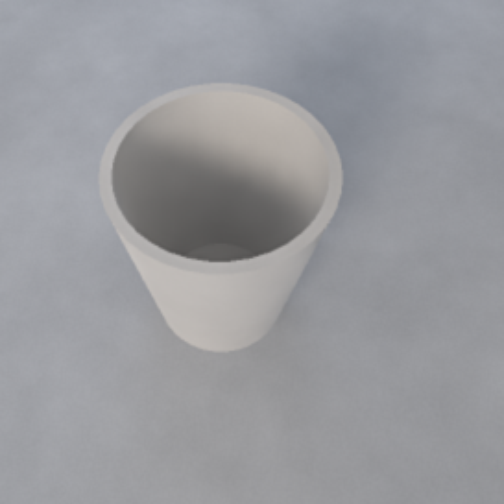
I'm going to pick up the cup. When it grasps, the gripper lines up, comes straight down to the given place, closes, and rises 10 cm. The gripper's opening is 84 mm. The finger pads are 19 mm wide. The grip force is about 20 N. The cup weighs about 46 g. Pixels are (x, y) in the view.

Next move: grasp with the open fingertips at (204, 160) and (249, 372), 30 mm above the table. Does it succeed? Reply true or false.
true
